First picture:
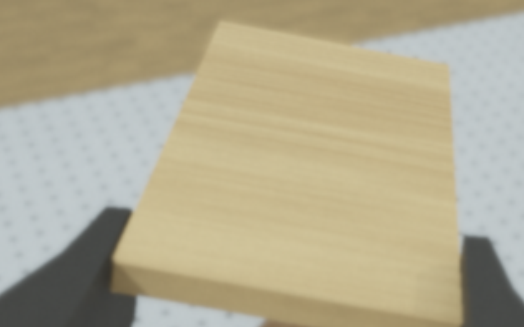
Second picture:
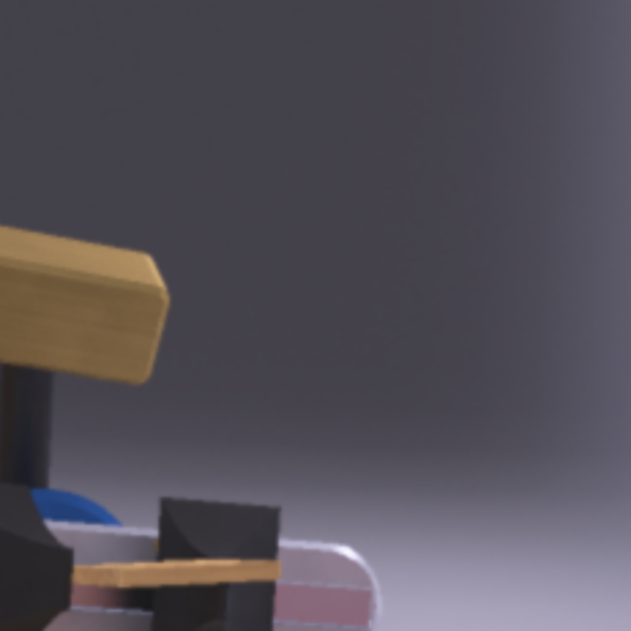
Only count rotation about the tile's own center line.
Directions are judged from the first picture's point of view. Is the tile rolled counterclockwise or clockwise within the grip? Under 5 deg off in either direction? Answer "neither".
clockwise

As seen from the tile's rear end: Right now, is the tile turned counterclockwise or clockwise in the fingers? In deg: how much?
7 deg clockwise
